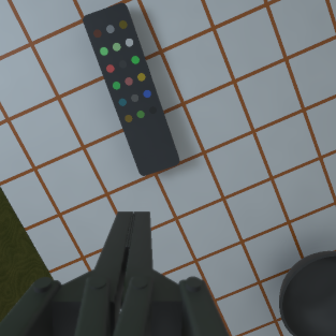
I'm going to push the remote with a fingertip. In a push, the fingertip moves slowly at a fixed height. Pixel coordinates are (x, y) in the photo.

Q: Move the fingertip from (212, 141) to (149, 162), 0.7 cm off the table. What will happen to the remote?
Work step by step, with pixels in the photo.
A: In the photo, it goes mostly left.
The center of mass is at (134, 93).
The push's line passes below the center of mass.
Pushing left, below the center of mass, turns it clockwise.
Answer: It slides, and turns clockwise by about 20° (seen from above).
